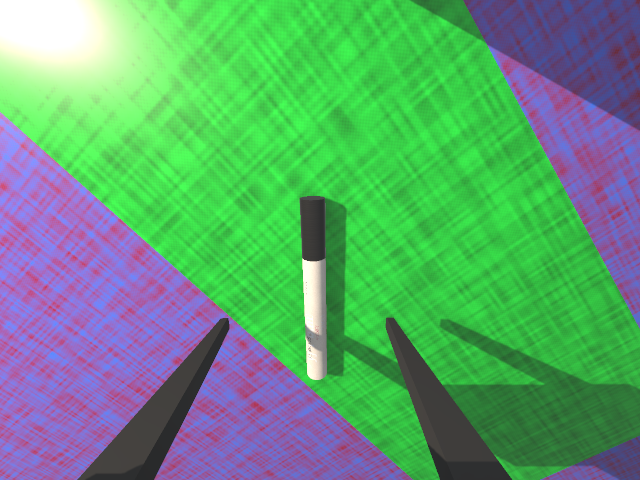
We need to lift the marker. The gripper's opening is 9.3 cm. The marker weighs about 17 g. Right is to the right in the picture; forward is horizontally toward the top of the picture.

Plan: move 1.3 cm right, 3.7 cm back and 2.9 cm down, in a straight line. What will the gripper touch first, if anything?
Nothing
